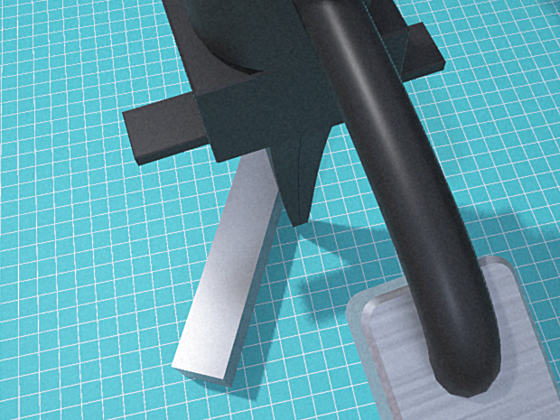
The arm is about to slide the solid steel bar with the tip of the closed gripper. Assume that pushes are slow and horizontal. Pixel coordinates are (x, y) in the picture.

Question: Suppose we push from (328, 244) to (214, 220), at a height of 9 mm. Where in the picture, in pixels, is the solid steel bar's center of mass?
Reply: (238, 260)

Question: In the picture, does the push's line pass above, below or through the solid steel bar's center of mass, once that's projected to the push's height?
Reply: Above it

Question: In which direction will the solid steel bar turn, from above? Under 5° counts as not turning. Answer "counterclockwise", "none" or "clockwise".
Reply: counterclockwise
